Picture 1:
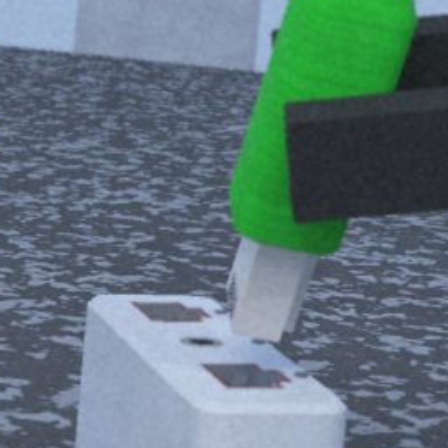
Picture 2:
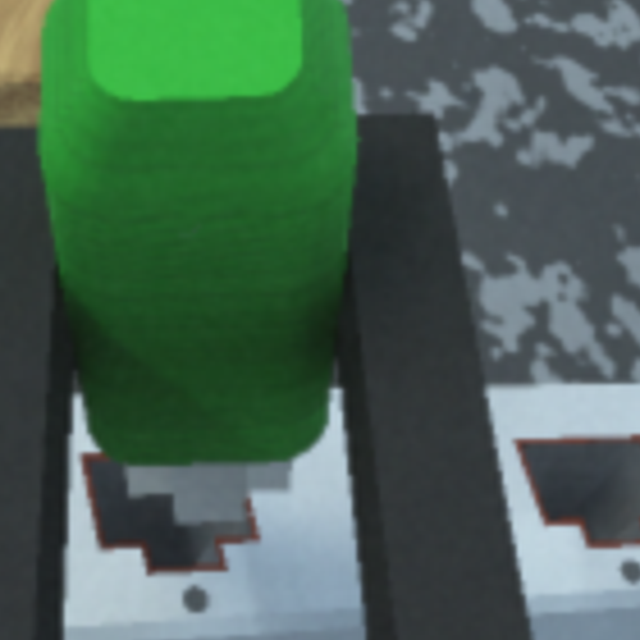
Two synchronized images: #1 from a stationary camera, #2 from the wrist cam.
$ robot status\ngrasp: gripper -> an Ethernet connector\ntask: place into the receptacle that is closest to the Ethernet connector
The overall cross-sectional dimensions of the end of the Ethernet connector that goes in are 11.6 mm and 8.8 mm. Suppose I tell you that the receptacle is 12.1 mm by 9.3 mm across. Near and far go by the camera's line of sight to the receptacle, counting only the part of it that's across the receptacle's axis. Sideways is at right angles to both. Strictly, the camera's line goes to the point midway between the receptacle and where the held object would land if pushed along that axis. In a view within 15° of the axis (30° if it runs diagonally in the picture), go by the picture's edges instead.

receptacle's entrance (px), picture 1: (241, 375)
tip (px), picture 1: (251, 315)
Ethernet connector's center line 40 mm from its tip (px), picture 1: (337, 54)
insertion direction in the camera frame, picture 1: [-0.09, 0.99, 0.08]
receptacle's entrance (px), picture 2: (170, 497)
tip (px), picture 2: (208, 451)
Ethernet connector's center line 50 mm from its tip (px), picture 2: (196, 72)
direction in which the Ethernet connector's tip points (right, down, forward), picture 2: [0.03, 0.50, 0.86]
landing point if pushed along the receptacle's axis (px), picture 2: (173, 506)
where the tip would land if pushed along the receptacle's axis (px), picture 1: (246, 375)

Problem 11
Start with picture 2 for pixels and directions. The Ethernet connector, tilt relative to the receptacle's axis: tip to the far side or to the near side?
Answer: far side

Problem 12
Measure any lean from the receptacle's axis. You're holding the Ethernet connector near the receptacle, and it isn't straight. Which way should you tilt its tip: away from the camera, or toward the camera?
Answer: toward

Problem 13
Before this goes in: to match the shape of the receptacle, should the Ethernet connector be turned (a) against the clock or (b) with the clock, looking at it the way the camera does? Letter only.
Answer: a

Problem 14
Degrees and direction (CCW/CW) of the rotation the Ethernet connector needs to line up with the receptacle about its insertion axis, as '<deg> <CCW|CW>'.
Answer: 10 CCW

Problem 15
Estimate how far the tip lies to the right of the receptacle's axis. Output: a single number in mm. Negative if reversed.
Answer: 1

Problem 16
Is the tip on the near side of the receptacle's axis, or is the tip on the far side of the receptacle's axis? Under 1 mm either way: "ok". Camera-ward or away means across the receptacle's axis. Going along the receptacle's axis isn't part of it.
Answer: ok
